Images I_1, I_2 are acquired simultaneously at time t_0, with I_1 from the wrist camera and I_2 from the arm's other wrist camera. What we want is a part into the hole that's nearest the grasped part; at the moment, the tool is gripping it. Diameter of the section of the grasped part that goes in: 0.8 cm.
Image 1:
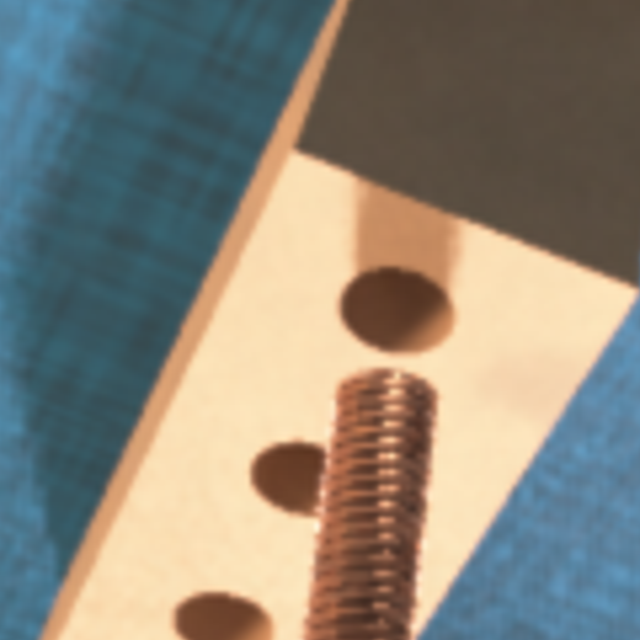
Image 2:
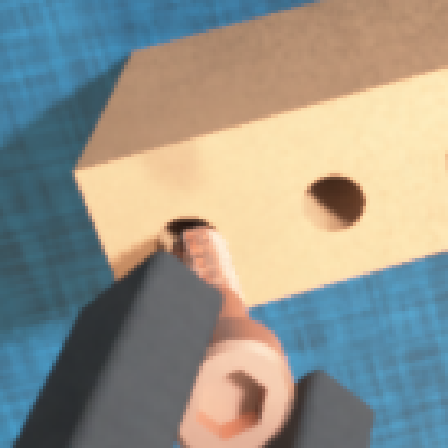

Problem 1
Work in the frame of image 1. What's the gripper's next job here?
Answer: Swing the part's rear end 7 degrees to the left and 16 degrees toward the viewer, pivoting on its tip. Shift the part 0.9 mm to the left and 2.9 mm toward the viewer. Then guide it straight in.
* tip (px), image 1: [387, 392]
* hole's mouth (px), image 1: [397, 312]
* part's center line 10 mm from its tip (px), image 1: [373, 512]
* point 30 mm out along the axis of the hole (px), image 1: [316, 614]
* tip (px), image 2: [198, 254]
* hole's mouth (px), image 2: [188, 245]
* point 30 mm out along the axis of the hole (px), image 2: [151, 384]
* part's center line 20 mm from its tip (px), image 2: [210, 306]
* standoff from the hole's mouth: 5.8 mm
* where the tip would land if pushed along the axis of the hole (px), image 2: [204, 231]
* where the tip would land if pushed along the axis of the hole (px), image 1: [401, 340]
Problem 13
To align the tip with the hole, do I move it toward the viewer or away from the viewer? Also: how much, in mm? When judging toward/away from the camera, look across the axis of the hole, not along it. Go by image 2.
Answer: away, 2.5 mm
